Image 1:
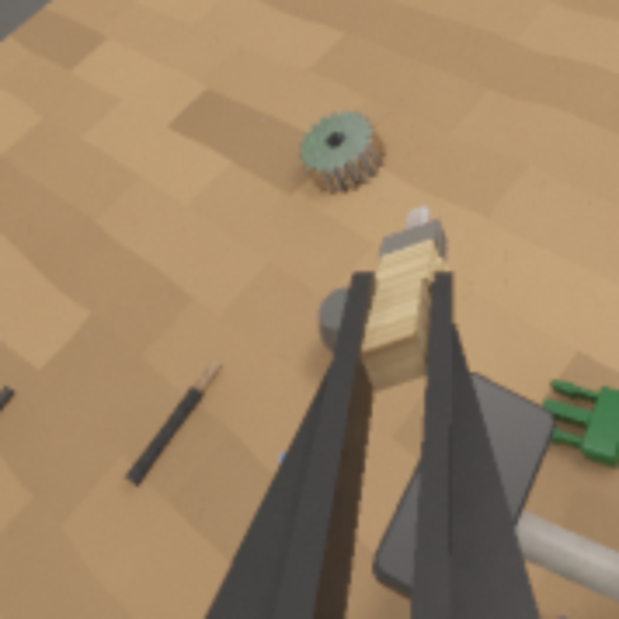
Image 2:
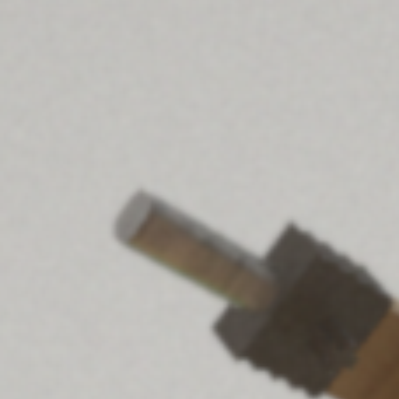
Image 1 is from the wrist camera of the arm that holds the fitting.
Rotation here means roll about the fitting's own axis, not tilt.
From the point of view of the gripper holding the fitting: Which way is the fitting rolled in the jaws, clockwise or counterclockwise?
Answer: Counterclockwise
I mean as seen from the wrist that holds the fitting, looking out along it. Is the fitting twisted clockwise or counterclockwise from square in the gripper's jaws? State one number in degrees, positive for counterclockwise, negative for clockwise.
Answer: 20
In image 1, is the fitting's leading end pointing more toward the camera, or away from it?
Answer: Away
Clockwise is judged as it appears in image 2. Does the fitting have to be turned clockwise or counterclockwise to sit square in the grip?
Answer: Counterclockwise
